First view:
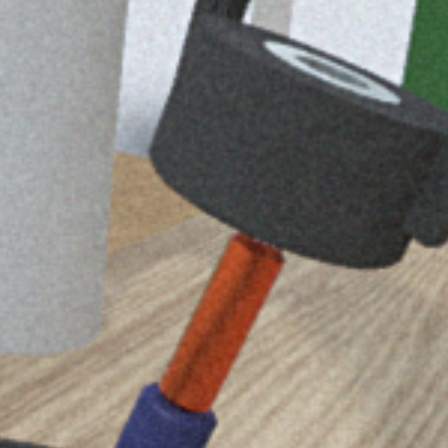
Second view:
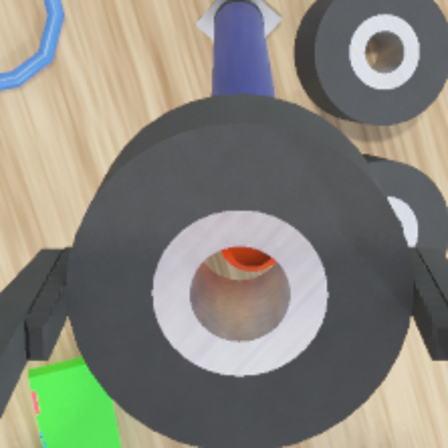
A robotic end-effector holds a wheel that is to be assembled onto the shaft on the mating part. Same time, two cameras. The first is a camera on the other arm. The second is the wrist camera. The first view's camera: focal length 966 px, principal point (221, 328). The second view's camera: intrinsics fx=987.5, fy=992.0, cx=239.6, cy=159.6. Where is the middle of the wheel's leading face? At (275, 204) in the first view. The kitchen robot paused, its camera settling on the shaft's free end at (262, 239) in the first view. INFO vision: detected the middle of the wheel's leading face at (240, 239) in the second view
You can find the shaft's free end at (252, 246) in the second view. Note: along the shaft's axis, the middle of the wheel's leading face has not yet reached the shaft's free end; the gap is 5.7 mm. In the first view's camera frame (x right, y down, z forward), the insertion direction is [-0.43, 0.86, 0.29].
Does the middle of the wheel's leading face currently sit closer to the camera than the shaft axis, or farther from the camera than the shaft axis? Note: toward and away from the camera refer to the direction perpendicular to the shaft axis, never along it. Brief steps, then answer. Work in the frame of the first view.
The first view: leading end at (275, 204), shaft at (262, 239)
The second view: leading end at (240, 239), shaft at (252, 246)
Let g be the gap along the axis, d the offset away from the first view's camera, and s the offset to the right in the first view
s ≈ -0.5 mm
In the first view it looks 4.9 mm out along the axis: 0.98 g + 0.19 d = 4.9
In the second view it looks -1.0 mm out along the axis: 0.43 g + 0.8 d + 0.42 s = -1.0
Solving: g = 5.8 mm, d = -4.1 mm
Answer: closer
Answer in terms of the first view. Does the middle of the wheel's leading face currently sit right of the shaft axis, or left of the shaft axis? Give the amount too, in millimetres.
0.5 mm left
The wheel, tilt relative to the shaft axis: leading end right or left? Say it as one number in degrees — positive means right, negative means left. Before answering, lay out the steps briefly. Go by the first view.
Leading end at (275, 204)
10 mm back along its center line: (305, 136)
If it were straight, that would be at (309, 136)
The difference has a component of 3.9 px left
At about 7.64 px/mm, that's 3.9 / 7.64 = 0.5 mm
Its back end leans asin(0.5 / 10) = 3° that way, so its leading end points right
Answer: 3
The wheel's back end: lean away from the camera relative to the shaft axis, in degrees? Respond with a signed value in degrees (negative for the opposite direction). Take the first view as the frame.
-7
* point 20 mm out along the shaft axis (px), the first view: (327, 107)
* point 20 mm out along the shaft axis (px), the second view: (257, 324)
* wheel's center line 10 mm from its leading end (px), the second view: (240, 266)
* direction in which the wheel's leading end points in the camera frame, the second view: [0.00, -0.23, 0.97]
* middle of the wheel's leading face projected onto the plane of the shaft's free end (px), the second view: (239, 220)
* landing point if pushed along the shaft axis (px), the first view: (256, 242)
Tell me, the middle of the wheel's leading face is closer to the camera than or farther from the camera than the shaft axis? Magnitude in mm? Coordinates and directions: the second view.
3.8 mm closer
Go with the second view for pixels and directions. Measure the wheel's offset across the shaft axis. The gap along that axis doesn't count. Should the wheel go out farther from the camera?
Yes
